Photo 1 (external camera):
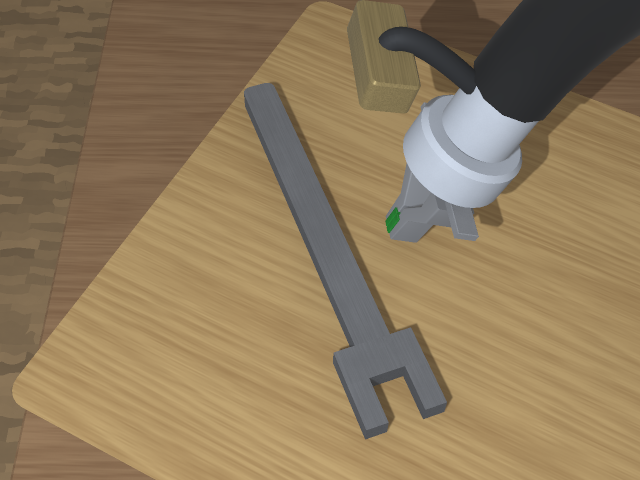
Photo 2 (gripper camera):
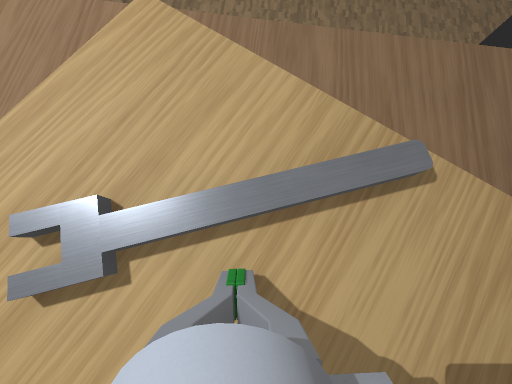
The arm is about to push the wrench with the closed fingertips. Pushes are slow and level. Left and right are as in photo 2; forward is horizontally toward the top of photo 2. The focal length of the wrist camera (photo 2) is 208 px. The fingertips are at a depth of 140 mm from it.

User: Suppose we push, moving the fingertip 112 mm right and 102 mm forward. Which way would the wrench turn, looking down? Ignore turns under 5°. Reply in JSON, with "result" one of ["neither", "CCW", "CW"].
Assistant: {"result": "CCW"}
